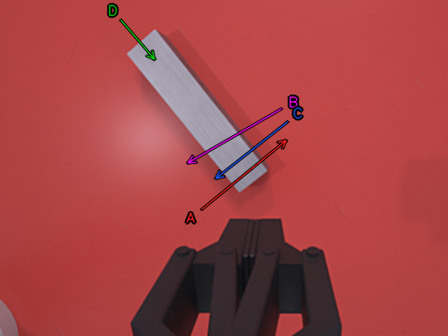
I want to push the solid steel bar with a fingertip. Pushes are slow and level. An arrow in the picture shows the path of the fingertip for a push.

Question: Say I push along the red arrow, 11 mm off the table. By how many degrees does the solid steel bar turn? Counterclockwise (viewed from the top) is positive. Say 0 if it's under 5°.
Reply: 41
